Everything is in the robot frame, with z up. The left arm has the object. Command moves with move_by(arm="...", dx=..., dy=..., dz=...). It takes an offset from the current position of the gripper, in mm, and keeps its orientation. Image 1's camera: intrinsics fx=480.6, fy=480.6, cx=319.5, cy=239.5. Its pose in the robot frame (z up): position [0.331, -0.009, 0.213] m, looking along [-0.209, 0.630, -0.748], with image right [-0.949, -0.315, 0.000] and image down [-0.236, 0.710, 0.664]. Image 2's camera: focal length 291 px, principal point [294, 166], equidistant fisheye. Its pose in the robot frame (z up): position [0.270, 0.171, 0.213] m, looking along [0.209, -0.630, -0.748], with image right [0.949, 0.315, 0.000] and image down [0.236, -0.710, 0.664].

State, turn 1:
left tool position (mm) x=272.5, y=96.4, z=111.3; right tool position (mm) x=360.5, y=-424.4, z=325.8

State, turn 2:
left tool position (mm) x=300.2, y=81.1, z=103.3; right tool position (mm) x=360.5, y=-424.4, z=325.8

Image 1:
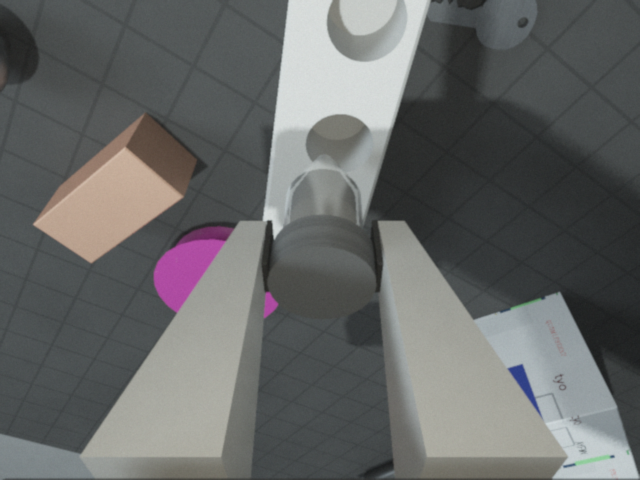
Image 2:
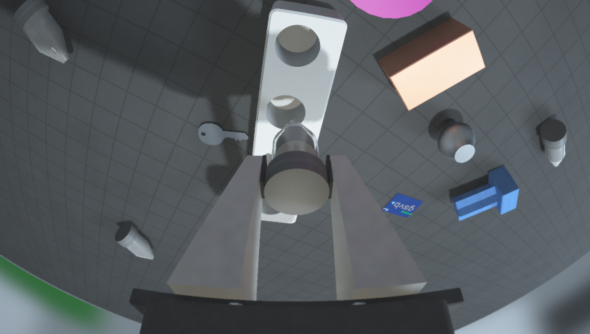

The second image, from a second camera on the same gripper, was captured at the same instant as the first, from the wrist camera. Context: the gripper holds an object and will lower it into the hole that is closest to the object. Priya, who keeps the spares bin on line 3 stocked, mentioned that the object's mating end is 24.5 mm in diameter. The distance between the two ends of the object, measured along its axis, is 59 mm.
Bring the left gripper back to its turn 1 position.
move_by(arm="left", dx=-27.7, dy=15.3, dz=8.0)

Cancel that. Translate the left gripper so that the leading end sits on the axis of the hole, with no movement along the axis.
move_by(arm="left", dx=-5.5, dy=-1.5, dz=0.0)

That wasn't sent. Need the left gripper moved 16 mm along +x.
move_by(arm="left", dx=16.0, dy=0.0, dz=0.0)
